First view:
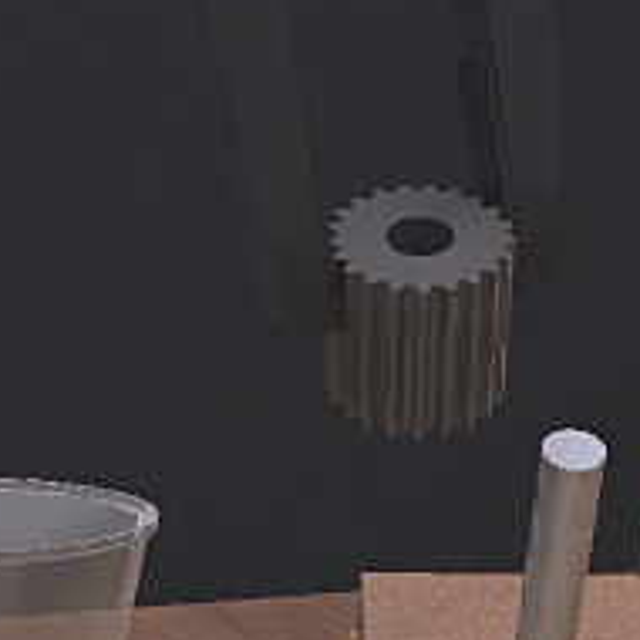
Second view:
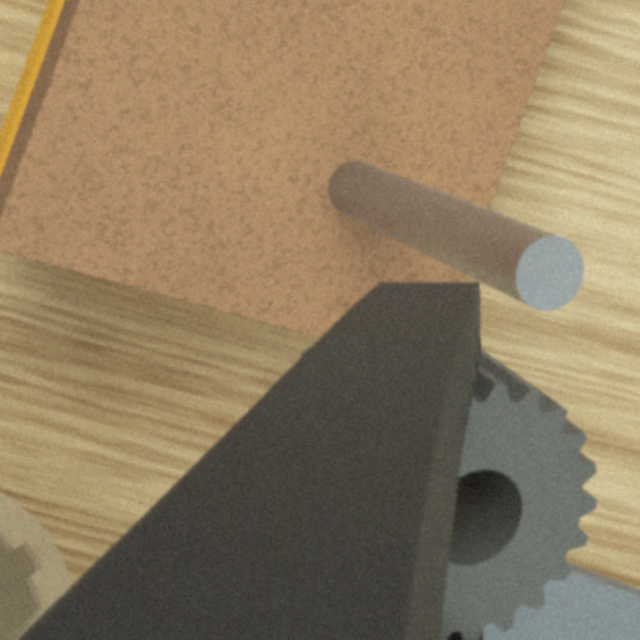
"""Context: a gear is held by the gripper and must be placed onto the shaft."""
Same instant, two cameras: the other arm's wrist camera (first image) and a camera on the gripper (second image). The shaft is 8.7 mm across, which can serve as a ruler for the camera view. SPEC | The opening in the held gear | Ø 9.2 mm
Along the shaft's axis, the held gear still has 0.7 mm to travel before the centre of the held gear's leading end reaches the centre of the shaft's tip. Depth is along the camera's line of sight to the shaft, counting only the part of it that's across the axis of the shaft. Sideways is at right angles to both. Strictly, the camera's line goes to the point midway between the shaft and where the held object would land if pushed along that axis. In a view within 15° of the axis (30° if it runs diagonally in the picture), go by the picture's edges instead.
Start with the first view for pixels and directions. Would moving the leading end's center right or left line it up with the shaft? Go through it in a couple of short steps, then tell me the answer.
Leading end at [415, 381], shaft at [573, 449]
Gap along the axis ≈ 0.7 mm
Pushed straight on, it lands at [414, 385]
Its miss has a component of 165.3 px left
Scale that way ≈ 7.33 px/mm
Offset = 165.3 / 7.33 = 22.6 mm
Answer: right
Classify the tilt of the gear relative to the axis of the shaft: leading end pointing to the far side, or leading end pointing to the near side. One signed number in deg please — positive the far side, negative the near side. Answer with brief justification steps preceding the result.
Leading end at [415, 381]
20 mm back along its center line: [419, 261]
If it were straight, that would be at [425, 260]
The difference has a component of 1.8 px to the near side
At about 4.23 px/mm, that's 1.8 / 4.23 = 0.4 mm
Its rear end leans asin(0.4 / 20) = 1° that way, so its leading end points to the far side
Answer: 1
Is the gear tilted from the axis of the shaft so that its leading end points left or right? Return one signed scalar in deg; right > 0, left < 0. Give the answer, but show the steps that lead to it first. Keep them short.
Leading end at [415, 381]
20 mm back along its center line: [419, 261]
If it were straight, that would be at [425, 260]
The difference has a component of 5.7 px left
At about 7.54 px/mm, that's 5.7 / 7.54 = 0.8 mm
Its rear end leans asin(0.8 / 20) = 2° that way, so its leading end points right
Answer: 2
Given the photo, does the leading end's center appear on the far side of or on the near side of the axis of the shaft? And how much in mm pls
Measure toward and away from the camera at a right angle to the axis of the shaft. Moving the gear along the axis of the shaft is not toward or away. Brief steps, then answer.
The first view: leading end at [415, 381], shaft at [573, 449]
The second view: leading end at [381, 424], shaft at [550, 273]
Let g be the gap along the axis, d the offset away from the first view's camera, and s the offset to the right in the first view
s ≈ -22.6 mm
In the first view it looks 6.4 mm out along the axis: 0.79 g + 0.62 d + 0.03 s = 6.4
In the second view it looks -10.0 mm out along the axis: 0.52 g - 0.86 d + 0.05 s = -10.0
Solving: g = 0.6 mm, d = 10.7 mm
Answer: 10.7 mm to the far side
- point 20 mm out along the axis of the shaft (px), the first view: [592, 328]
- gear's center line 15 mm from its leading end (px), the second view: [437, 479]
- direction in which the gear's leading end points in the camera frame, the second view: [-0.47, -0.20, 0.86]
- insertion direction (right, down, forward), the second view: [-0.47, -0.16, 0.87]
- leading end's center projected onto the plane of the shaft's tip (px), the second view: [379, 422]
